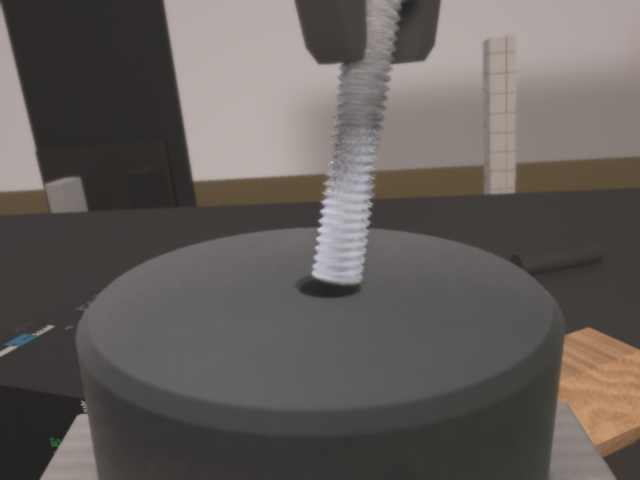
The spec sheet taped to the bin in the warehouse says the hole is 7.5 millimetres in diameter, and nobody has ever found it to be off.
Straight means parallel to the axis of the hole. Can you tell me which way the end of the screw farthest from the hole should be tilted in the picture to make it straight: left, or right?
Left
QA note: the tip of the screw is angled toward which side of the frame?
Left
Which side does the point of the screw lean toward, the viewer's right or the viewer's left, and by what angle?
The viewer's left, 9°
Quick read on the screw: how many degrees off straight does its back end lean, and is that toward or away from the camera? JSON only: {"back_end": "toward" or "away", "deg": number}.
{"back_end": "away", "deg": 8}
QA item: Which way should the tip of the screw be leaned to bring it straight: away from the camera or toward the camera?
The tip should be leaned 8° away from the camera.
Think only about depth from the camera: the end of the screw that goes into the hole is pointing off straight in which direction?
Toward the camera
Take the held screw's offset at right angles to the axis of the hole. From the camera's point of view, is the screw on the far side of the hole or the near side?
The near side
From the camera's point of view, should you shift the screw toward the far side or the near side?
The far side
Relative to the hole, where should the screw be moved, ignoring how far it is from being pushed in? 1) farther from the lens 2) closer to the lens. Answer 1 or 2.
1
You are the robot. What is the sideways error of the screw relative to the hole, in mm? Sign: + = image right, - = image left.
+0.8 mm
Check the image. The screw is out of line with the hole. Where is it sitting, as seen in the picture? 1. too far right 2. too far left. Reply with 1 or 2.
1
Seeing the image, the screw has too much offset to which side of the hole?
The right
